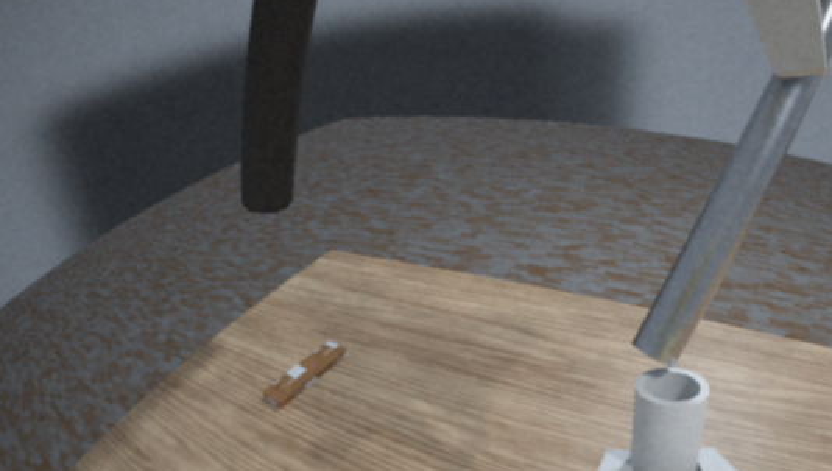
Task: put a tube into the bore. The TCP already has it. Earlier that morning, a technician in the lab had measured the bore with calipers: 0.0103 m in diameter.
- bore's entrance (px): [672, 385]
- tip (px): [652, 354]
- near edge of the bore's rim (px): [671, 401]
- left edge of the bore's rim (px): [643, 383]
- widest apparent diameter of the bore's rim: 57 px
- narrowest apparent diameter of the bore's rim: 30 px
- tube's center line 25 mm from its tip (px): [717, 234]
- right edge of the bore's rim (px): [700, 388]
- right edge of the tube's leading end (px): [674, 366]
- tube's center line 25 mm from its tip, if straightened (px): [660, 220]
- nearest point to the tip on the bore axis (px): [673, 369]
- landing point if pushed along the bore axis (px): [651, 370]
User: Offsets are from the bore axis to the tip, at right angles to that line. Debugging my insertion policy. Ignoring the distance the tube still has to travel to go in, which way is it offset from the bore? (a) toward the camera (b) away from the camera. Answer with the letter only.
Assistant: b
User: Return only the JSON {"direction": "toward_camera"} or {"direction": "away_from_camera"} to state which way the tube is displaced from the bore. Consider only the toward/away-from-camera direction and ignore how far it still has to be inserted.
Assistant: {"direction": "away_from_camera"}
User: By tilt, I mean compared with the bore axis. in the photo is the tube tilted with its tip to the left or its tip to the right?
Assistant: left
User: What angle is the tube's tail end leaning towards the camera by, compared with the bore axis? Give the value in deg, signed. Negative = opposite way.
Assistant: -20.3
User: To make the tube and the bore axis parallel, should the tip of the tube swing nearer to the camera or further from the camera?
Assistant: further
